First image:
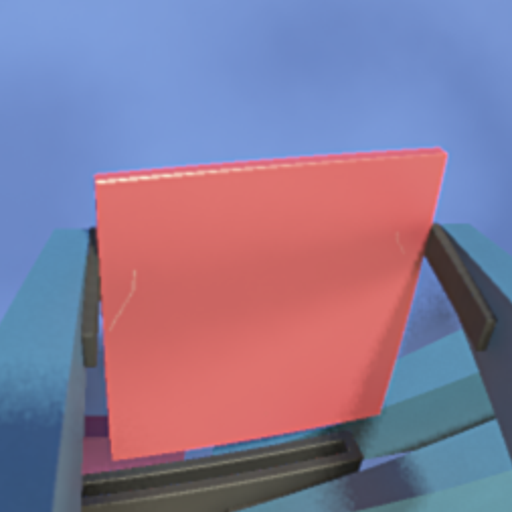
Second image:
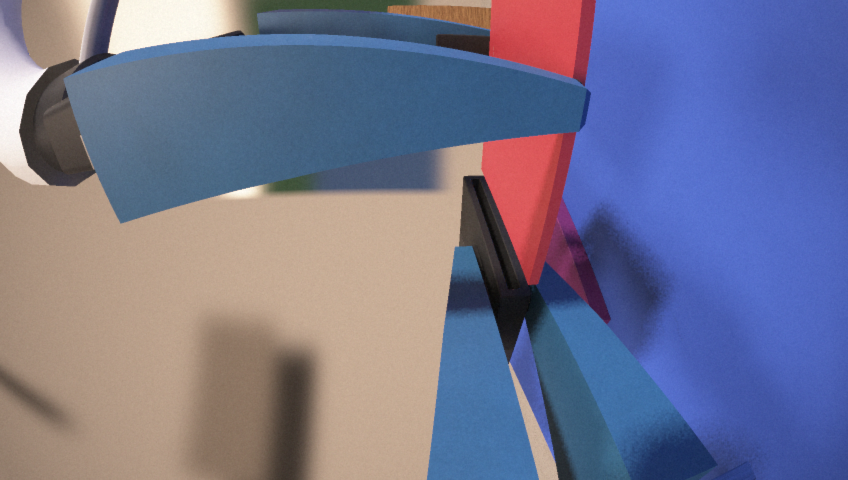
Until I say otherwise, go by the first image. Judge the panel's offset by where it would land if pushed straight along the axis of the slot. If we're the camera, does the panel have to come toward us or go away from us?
toward us
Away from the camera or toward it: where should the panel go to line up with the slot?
Toward it
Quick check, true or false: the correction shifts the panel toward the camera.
True
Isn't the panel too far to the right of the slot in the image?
Yes
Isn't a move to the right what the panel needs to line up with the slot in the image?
No
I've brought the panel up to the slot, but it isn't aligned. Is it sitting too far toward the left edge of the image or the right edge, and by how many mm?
The right edge, 6.5 mm
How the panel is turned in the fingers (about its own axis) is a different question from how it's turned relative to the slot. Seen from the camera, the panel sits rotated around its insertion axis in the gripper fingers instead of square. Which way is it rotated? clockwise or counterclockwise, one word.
counterclockwise
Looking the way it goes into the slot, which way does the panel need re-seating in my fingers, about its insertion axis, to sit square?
Clockwise
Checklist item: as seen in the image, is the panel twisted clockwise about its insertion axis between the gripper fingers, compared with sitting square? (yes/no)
No
